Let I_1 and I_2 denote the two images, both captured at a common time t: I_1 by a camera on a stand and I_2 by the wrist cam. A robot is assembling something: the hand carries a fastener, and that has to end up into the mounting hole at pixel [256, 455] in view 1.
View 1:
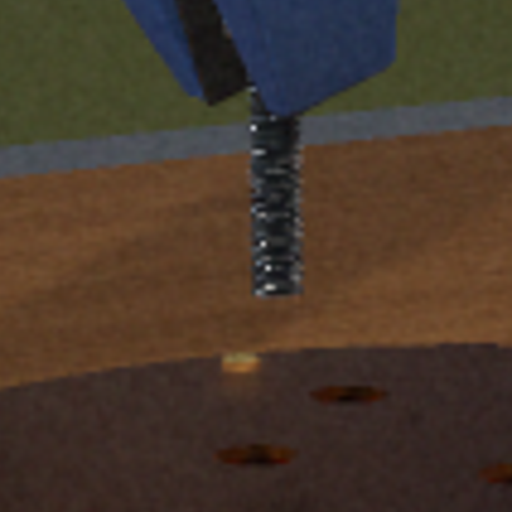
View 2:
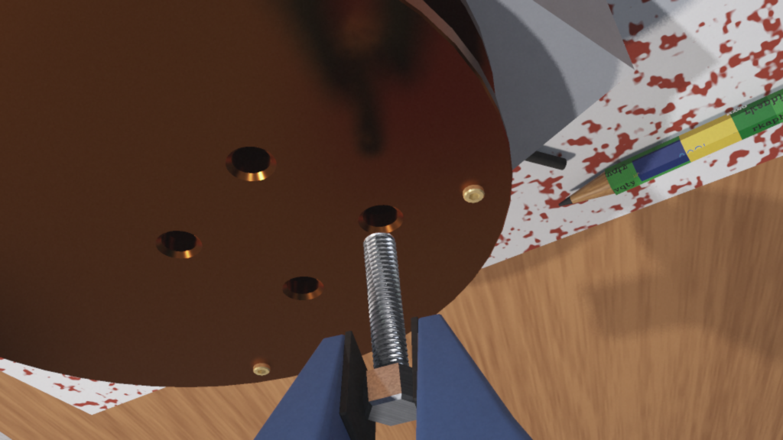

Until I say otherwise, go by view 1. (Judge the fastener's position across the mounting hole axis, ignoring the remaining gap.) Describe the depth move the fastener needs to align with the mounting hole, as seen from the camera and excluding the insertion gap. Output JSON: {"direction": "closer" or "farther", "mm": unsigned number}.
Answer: {"direction": "closer", "mm": 24.4}
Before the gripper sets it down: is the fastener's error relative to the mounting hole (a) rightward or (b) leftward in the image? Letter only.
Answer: a
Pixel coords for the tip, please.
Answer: [277, 295]
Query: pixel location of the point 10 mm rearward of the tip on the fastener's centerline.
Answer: [275, 204]
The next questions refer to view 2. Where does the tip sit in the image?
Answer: [379, 241]
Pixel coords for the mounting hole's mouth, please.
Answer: [251, 164]
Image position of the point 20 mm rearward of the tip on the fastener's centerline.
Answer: [388, 335]
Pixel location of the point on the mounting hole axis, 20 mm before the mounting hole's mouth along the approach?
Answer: [247, 251]
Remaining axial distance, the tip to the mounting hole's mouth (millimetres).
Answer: 12.0 mm
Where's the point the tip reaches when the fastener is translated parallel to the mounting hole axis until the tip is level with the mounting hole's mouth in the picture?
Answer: [374, 192]
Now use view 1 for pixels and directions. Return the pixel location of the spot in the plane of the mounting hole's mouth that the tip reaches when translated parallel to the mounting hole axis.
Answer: [278, 403]
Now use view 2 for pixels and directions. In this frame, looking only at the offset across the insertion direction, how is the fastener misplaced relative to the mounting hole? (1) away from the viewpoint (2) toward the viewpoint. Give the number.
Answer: 1
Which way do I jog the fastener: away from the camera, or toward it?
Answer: toward
